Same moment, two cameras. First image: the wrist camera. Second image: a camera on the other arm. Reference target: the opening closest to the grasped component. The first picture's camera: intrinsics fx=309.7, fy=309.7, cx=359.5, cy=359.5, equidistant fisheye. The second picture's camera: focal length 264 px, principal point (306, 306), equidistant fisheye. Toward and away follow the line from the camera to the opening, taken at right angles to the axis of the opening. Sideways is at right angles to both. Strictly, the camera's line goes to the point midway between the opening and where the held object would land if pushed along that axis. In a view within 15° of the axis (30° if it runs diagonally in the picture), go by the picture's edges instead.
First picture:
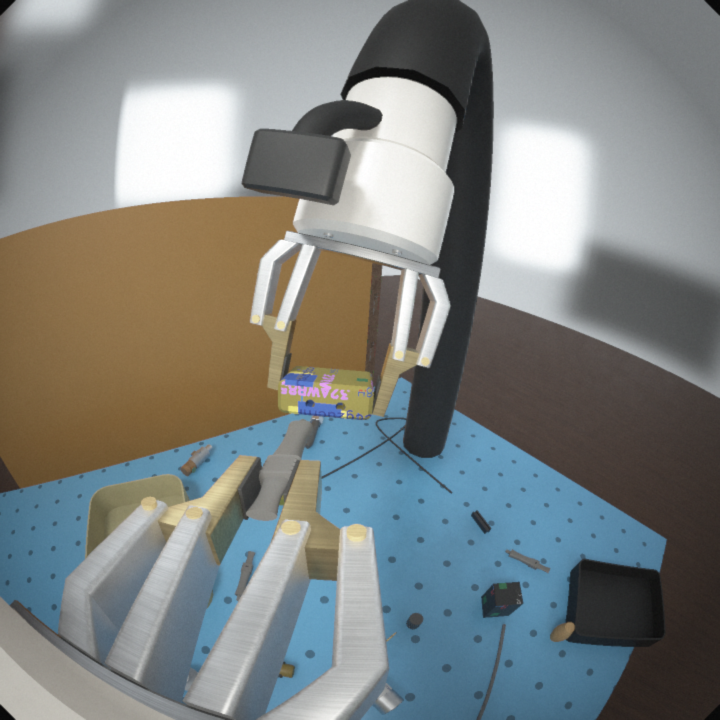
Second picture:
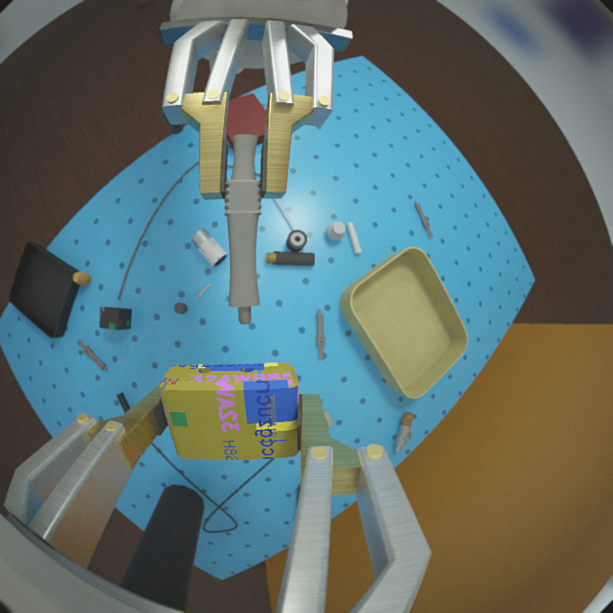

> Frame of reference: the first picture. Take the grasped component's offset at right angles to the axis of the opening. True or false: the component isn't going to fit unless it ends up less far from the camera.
True
